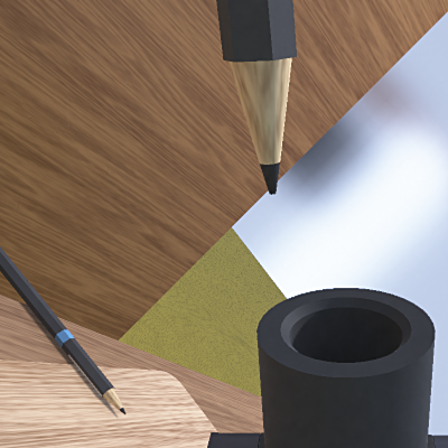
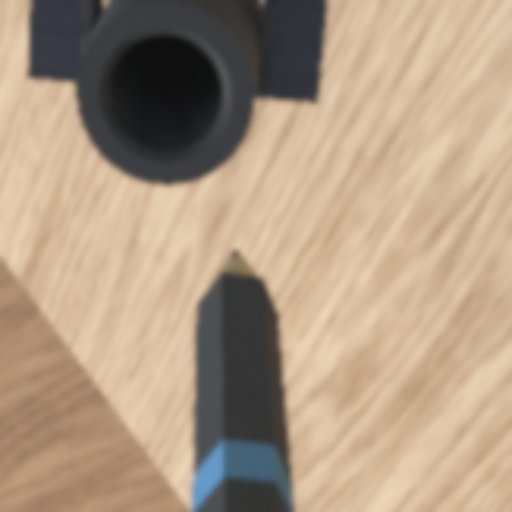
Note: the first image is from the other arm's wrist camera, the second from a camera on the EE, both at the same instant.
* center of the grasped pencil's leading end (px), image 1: (272, 193)
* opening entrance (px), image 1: (345, 327)
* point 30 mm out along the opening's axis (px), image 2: (143, 179)
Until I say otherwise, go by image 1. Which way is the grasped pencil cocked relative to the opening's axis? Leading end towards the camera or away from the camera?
towards
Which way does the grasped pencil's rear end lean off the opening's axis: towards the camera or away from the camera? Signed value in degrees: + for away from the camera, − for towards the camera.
2
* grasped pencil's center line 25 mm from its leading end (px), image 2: (238, 353)
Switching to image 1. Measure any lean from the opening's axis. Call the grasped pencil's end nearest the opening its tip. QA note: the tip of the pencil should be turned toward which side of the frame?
Left
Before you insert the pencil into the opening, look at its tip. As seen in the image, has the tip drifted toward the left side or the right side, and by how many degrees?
The right side, 2 degrees
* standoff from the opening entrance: 10 mm
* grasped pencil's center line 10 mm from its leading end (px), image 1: (264, 103)
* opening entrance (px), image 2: (165, 95)
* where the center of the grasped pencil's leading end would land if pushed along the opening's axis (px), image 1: (276, 275)
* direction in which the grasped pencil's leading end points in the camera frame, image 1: [0.05, 0.91, 0.40]
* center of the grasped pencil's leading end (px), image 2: (235, 253)
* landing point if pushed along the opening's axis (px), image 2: (238, 221)
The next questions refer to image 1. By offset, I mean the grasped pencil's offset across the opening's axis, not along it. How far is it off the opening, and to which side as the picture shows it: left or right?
8 mm to the left
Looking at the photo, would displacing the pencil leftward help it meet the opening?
No
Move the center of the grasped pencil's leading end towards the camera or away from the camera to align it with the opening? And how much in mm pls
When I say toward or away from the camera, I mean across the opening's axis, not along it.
13 mm towards
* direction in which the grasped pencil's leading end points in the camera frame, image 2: [-0.01, -0.54, 0.84]
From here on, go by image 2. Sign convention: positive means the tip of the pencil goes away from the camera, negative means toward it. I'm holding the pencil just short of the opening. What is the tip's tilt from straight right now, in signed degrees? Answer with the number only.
-2
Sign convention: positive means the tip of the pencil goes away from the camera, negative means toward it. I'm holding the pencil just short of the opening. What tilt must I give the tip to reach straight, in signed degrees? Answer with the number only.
2
